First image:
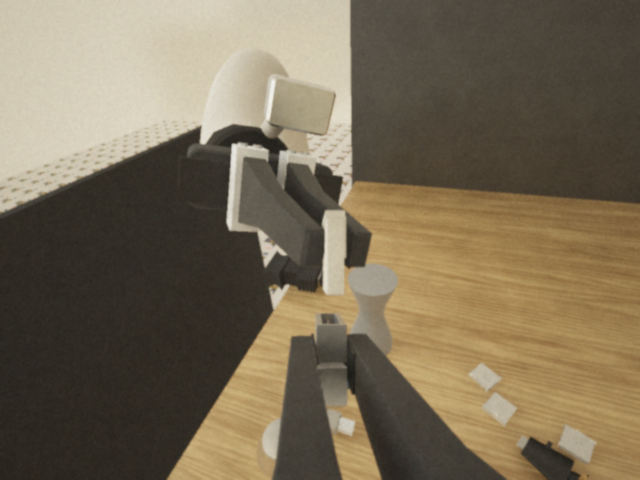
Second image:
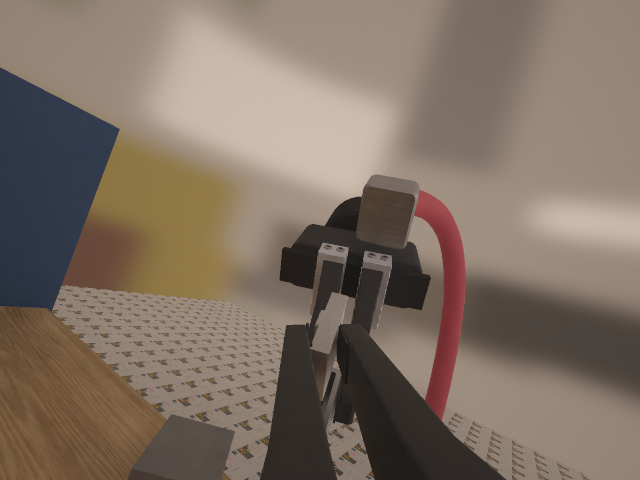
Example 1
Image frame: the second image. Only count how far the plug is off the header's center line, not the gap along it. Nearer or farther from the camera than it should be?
farther

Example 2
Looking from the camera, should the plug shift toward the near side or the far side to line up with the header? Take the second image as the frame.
Near side

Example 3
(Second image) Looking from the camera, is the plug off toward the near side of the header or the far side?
Far side

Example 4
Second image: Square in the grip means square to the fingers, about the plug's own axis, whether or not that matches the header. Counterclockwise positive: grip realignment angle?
+21°
